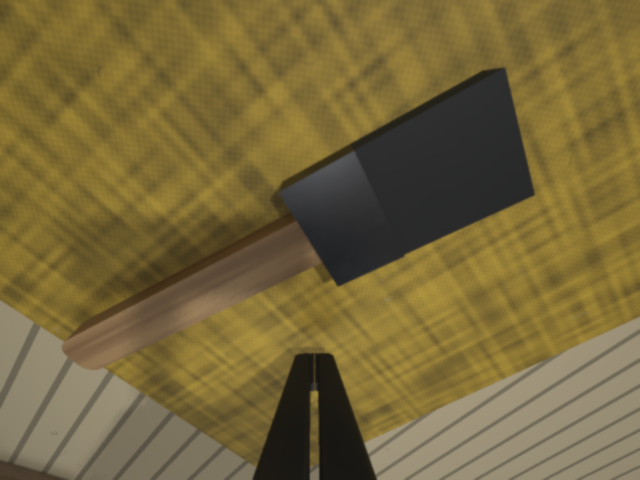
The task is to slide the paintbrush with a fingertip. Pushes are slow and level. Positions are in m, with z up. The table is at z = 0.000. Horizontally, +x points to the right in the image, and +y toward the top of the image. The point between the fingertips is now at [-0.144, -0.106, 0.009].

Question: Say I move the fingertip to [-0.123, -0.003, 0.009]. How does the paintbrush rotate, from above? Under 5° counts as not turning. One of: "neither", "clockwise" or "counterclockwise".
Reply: counterclockwise

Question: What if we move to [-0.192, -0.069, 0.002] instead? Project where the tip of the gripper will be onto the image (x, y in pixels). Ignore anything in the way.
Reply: [193, 276]
